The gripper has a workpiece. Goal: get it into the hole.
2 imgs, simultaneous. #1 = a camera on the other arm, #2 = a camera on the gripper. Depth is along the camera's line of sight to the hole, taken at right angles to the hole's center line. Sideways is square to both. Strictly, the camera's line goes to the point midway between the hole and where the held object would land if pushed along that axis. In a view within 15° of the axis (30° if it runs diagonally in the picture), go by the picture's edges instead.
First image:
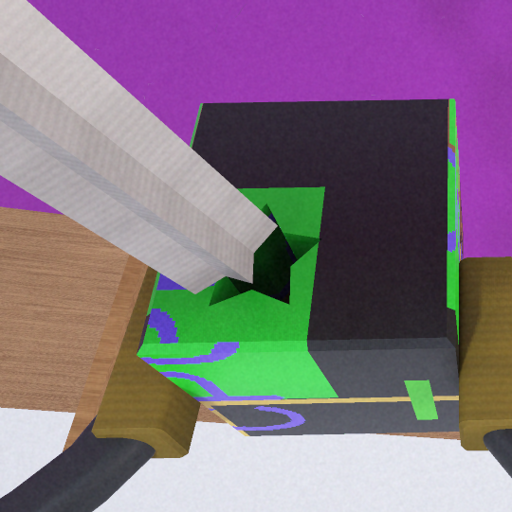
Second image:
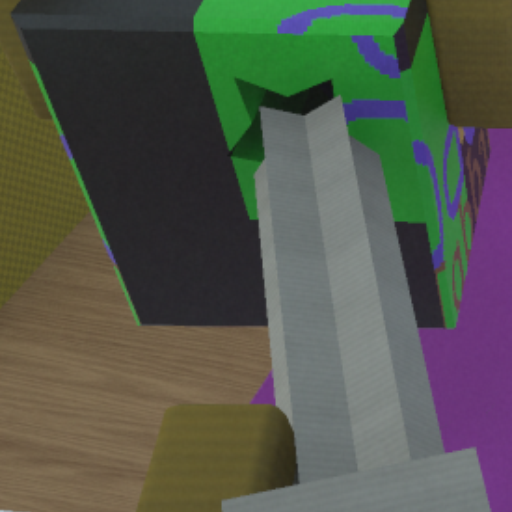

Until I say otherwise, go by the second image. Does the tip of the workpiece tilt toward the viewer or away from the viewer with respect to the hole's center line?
away
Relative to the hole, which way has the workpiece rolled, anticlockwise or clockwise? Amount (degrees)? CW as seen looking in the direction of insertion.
anticlockwise, 1°
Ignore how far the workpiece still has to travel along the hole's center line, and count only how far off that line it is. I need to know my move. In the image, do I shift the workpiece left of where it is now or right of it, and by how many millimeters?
Left of it, 1.3 mm
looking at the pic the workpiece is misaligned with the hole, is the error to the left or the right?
to the right
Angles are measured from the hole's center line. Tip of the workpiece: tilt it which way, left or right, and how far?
14° to the right
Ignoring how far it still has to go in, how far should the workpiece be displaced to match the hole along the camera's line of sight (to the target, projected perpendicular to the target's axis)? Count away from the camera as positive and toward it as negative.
+1.2 mm
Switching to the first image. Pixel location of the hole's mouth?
(257,257)
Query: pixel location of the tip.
(233,252)
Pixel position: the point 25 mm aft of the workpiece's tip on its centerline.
(13,86)
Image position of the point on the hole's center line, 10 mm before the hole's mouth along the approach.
(223,204)
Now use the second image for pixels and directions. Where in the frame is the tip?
(312,143)
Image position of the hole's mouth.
(297,135)
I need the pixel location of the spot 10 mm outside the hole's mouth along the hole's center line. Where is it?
(271,202)
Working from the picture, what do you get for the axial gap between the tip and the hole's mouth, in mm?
1.9 mm
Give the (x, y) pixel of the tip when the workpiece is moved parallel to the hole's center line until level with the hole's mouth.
(316,131)
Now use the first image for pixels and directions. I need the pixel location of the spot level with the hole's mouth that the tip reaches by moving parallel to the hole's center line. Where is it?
(240,261)
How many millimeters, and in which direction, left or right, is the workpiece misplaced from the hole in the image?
1.7 mm, left
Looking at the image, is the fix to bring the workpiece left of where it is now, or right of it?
The fix is to bring it right.
